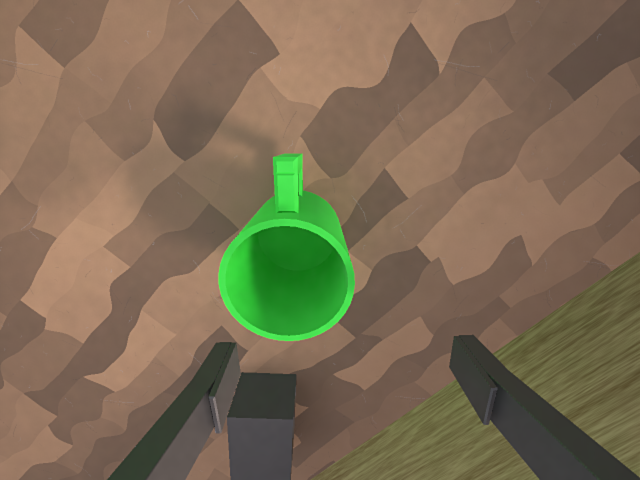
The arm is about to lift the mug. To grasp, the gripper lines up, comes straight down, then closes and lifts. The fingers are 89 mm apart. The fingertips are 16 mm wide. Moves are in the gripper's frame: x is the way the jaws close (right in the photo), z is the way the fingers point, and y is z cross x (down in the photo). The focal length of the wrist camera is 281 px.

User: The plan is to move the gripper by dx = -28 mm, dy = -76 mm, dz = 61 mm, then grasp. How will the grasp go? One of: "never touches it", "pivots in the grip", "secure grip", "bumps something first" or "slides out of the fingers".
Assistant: secure grip
